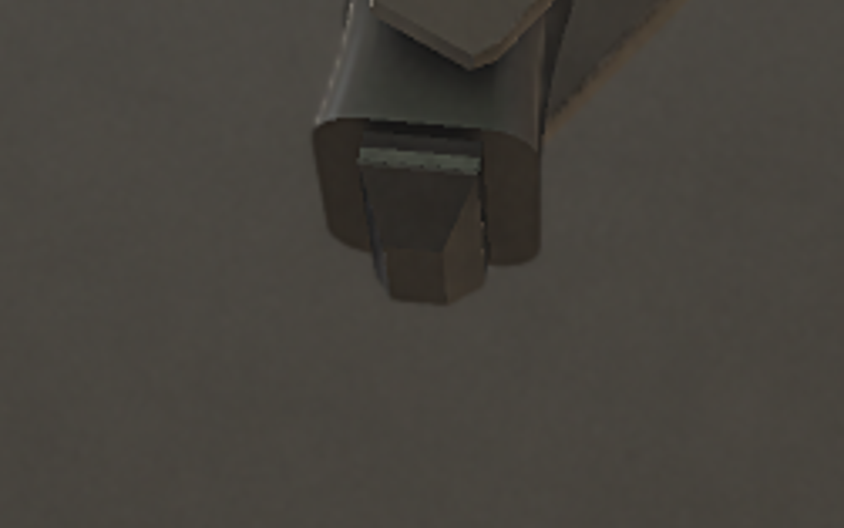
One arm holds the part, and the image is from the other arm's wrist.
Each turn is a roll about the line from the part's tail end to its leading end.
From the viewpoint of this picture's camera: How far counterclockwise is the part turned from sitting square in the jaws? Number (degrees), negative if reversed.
7
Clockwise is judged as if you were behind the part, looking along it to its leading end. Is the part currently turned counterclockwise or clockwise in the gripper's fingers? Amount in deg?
clockwise, 7°
